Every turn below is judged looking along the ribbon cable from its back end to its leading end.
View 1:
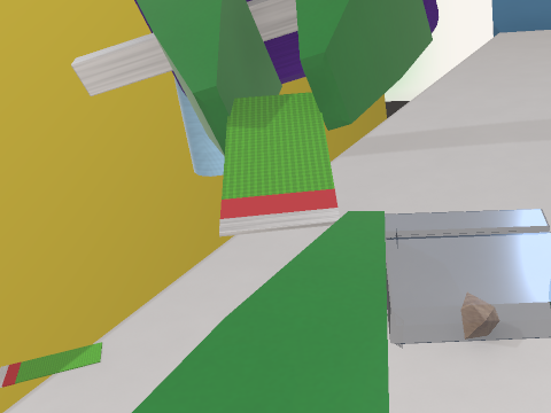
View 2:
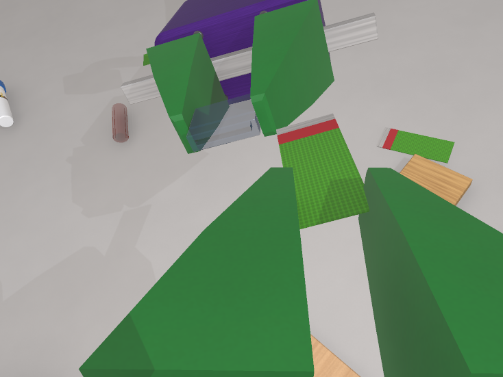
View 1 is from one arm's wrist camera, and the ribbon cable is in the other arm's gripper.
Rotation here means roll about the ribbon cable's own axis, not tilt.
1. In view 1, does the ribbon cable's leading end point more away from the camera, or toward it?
toward
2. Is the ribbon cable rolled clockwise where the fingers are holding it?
no
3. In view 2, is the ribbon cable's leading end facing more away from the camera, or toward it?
away
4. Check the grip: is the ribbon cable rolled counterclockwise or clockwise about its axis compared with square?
counterclockwise
